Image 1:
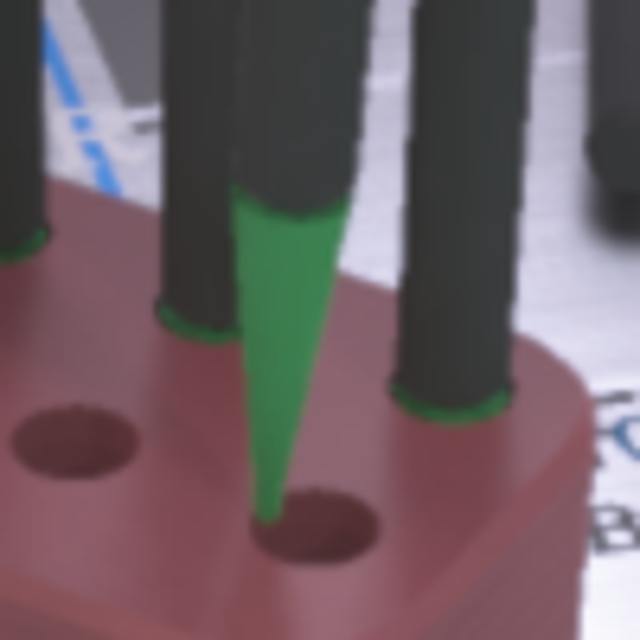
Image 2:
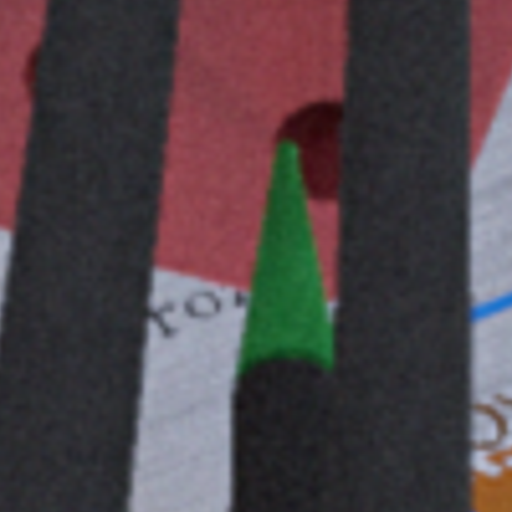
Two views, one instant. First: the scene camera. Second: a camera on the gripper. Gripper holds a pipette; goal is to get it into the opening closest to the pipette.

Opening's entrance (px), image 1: (315, 527)
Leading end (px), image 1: (266, 514)
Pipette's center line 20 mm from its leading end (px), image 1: (290, 227)
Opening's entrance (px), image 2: (330, 152)
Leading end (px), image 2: (285, 150)
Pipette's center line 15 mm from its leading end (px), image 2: (287, 305)
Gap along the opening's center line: 0 mm
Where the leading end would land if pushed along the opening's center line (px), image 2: (285, 148)
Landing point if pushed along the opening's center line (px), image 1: (266, 516)
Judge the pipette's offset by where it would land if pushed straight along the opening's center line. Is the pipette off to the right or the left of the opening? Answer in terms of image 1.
It's off to the left.
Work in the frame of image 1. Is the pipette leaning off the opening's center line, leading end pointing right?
No
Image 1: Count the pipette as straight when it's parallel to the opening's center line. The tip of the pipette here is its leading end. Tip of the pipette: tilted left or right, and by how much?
Left by 3°
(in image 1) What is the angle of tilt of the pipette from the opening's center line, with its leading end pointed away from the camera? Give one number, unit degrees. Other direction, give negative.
+1
